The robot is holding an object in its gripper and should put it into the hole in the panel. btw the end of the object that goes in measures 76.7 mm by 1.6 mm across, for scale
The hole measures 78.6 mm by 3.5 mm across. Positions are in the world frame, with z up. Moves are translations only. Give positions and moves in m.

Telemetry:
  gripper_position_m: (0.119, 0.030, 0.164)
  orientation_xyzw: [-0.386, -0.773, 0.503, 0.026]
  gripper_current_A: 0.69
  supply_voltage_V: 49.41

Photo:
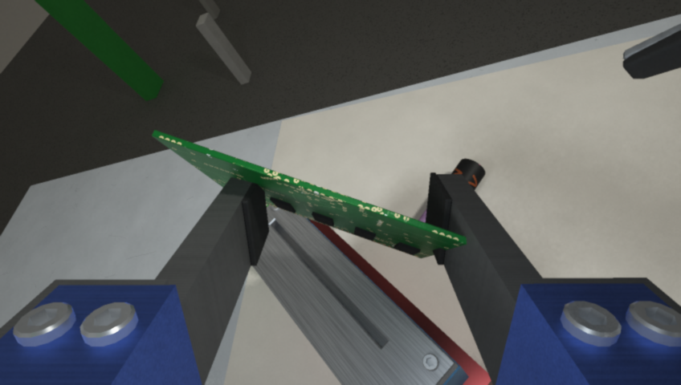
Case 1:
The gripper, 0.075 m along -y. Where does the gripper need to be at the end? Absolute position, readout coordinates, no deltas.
(0.119, -0.045, 0.164)

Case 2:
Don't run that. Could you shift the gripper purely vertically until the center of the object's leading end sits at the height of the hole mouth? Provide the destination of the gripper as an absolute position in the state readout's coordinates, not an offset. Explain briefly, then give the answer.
Now at (0.119, 0.030, 0.164)
Move by (0.000, 0.000, -0.024)
x: 0.119 + 0.000 = 0.119
y: 0.030 + 0.000 = 0.030
z: 0.164 - 0.024 = 0.140
Answer: (0.119, 0.030, 0.140)
